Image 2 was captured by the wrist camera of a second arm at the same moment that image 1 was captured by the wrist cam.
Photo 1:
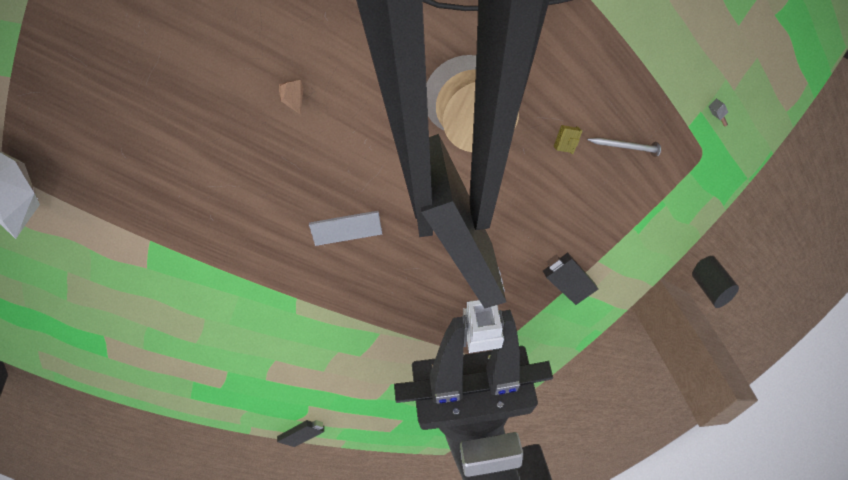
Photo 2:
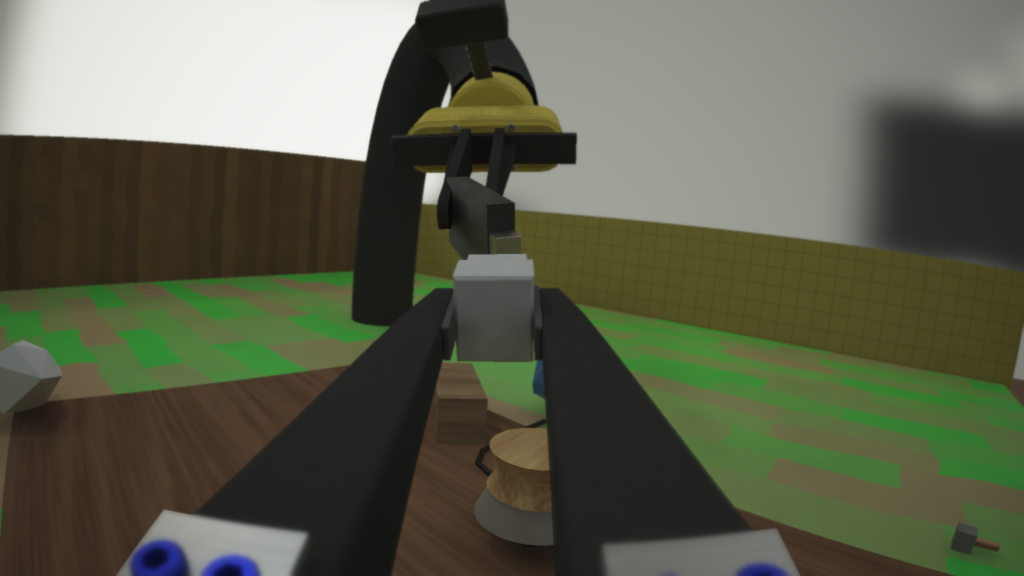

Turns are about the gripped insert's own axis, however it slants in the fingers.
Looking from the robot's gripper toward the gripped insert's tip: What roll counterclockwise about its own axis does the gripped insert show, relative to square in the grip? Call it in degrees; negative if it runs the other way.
0
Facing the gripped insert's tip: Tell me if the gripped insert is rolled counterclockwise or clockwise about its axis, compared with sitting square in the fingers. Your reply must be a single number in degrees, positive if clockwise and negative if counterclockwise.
0
